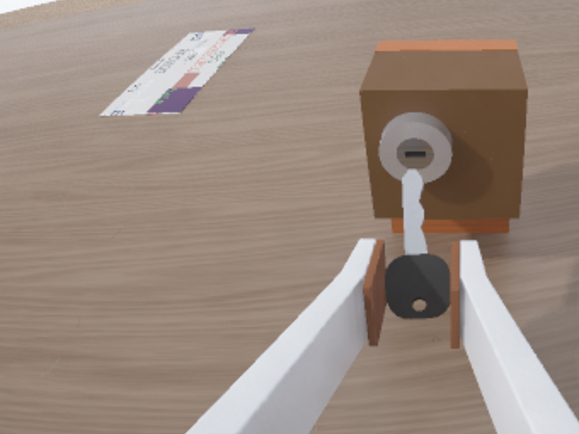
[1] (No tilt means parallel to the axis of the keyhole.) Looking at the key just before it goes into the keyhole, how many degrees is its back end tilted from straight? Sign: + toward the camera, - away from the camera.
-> -27°
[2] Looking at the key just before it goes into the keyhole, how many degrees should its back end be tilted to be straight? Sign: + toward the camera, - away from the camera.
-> +27°
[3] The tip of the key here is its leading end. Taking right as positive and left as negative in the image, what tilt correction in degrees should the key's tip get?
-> 9°
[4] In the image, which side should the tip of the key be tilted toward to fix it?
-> Right
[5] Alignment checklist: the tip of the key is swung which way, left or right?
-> left
